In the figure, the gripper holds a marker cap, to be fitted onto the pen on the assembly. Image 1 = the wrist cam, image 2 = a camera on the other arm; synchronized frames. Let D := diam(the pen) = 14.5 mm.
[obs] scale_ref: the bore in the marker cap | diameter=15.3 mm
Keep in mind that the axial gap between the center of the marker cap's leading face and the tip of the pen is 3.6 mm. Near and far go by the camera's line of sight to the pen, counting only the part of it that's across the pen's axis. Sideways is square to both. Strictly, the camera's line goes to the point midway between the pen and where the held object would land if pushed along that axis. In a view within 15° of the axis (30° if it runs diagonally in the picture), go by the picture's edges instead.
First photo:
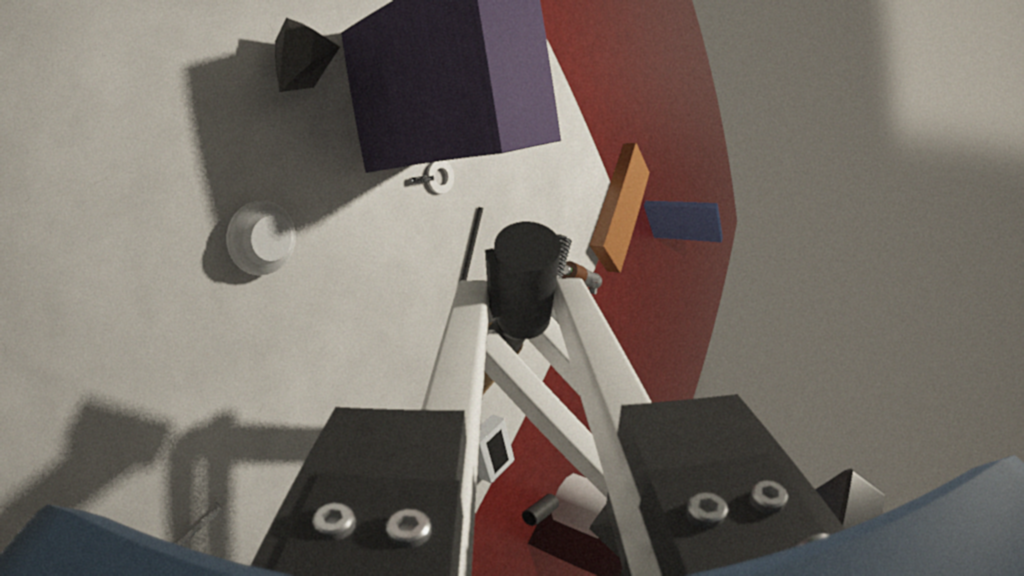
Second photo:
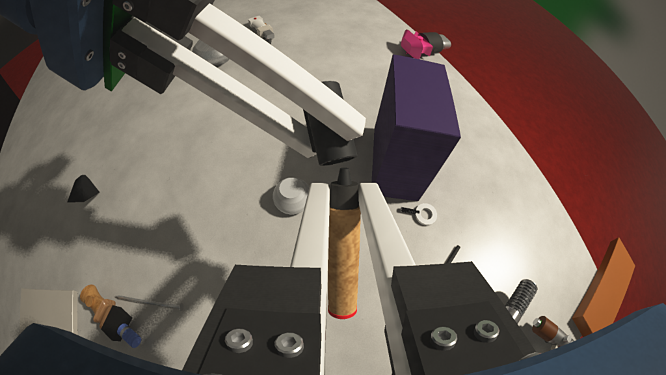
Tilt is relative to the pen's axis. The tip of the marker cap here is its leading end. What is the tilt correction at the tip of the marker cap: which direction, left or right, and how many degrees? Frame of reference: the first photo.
Left, 17°
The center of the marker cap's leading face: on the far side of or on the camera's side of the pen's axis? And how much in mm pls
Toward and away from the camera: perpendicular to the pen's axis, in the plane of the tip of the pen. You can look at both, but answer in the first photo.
3.1 mm to the camera's side
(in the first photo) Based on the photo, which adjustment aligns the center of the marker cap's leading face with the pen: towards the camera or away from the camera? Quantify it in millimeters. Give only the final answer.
3.1 mm away
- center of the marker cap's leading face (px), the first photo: [523, 316]
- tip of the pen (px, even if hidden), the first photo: [521, 314]
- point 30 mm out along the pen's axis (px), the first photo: [558, 263]
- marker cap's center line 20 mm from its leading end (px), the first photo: [525, 280]
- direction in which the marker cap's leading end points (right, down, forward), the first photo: [-0.01, 0.59, 0.81]
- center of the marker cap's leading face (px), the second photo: [338, 161]
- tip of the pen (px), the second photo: [344, 168]
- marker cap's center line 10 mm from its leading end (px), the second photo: [333, 140]
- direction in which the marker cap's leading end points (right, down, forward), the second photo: [0.23, 0.97, -0.03]
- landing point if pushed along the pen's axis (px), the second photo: [338, 169]
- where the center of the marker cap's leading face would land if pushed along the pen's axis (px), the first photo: [520, 321]
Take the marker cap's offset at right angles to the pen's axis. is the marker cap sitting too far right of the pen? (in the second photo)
no
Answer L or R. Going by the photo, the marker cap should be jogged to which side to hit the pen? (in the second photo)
R
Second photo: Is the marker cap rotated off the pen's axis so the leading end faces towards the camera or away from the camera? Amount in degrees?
15° towards
